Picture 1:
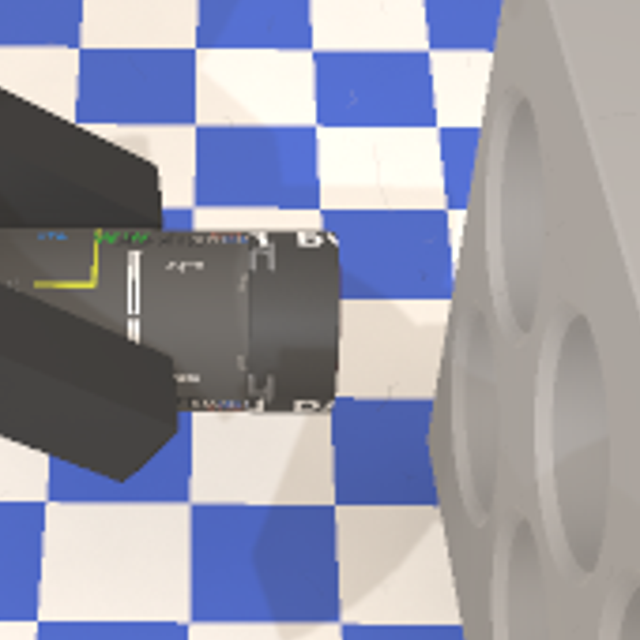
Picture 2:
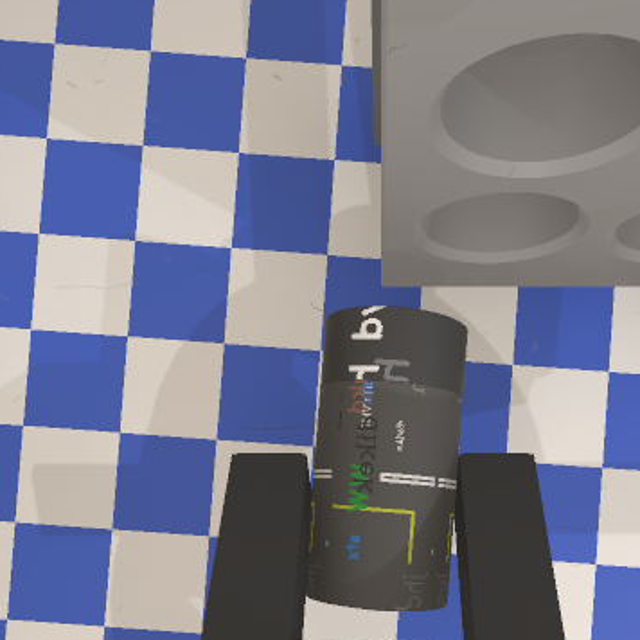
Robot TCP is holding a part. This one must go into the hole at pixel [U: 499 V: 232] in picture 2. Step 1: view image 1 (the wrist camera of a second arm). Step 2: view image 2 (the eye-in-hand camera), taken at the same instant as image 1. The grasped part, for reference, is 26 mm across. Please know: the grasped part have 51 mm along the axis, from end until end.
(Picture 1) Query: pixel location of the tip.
[334, 322]

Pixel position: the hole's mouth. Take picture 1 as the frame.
[473, 413]

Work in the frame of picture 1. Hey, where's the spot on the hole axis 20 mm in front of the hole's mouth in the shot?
[328, 420]

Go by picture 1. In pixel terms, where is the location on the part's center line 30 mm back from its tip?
[124, 320]

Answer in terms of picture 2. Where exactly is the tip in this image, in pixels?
[396, 326]

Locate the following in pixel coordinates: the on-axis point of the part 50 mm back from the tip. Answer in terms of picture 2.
[375, 599]

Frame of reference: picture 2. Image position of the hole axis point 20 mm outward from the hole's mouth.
[500, 341]

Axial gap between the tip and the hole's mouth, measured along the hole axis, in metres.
0.017 m

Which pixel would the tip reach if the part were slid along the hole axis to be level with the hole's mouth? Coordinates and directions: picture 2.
[396, 233]

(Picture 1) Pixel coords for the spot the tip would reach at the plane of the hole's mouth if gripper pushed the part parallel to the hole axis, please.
[452, 317]

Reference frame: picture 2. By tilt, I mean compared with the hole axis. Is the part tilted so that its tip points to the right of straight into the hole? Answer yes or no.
yes

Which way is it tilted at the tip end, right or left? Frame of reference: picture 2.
right
